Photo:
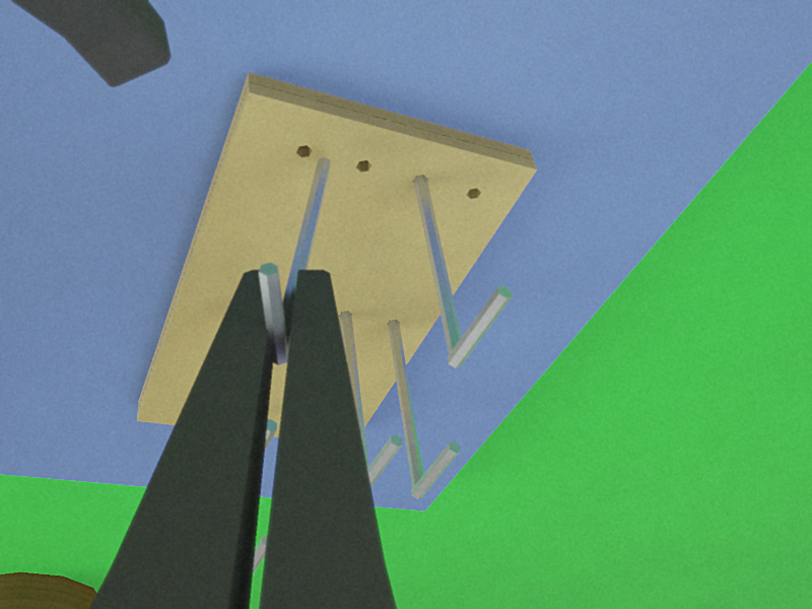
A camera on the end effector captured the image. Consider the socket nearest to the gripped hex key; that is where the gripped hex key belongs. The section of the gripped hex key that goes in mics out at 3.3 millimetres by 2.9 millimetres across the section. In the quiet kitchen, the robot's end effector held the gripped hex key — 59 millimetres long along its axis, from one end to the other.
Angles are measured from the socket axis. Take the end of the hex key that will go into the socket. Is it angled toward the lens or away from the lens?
Away from the lens
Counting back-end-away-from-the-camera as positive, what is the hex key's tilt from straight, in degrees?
-4 degrees
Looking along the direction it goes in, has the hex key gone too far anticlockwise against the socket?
Yes
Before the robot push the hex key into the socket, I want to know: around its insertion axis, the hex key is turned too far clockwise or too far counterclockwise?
Too far counterclockwise
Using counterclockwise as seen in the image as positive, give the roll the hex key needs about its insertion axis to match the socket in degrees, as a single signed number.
-22
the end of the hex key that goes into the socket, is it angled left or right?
right
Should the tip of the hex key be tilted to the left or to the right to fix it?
The tip should be tilted to the left.
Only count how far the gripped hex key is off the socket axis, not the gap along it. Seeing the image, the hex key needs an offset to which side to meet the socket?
The left
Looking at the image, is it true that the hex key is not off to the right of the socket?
No
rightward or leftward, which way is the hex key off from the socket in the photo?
rightward
